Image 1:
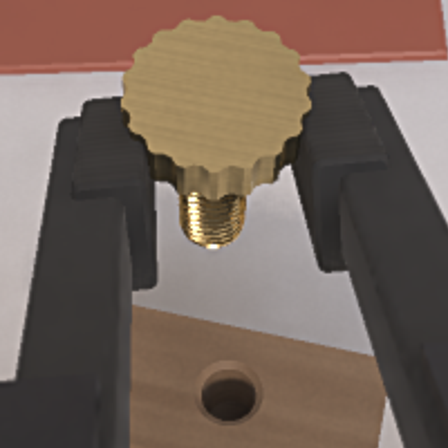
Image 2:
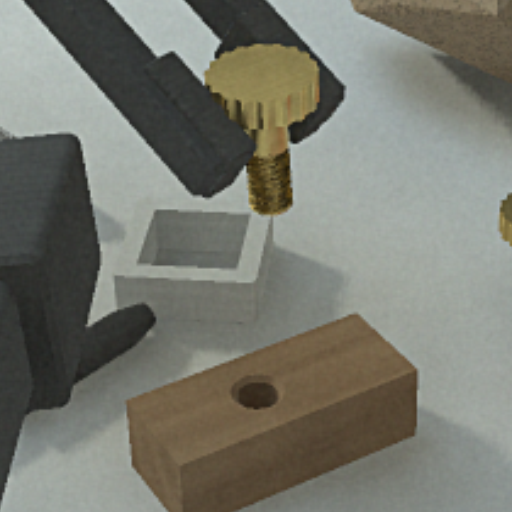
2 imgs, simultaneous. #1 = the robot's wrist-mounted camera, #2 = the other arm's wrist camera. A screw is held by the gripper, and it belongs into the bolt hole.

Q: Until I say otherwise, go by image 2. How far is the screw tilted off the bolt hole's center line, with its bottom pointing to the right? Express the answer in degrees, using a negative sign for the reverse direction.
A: +2

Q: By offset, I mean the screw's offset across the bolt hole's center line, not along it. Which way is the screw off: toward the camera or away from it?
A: Toward the camera, 3.2 mm.

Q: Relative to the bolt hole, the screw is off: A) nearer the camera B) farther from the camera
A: A

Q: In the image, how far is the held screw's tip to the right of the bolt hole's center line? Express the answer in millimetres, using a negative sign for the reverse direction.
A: +3.7

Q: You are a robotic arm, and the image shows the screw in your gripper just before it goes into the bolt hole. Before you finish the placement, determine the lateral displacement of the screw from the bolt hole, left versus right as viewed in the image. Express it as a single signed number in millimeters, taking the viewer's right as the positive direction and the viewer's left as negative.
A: +3.7 mm

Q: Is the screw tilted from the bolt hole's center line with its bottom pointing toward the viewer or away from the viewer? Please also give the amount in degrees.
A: away, 2°
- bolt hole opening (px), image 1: (228, 392)
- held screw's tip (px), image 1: (211, 220)
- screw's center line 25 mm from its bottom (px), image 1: (215, 101)
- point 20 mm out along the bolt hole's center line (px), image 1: (223, 340)
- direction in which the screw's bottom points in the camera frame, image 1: [0.07, 0.52, 0.85]
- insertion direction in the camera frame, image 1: [0.13, 0.51, 0.85]
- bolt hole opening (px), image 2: (257, 391)
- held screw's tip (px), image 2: (271, 204)
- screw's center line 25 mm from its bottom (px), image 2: (261, 82)
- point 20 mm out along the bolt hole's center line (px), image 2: (254, 308)
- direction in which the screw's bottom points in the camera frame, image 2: [0.08, 0.81, 0.59]
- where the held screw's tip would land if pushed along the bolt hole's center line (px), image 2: (277, 401)
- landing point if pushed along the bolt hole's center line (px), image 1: (224, 362)
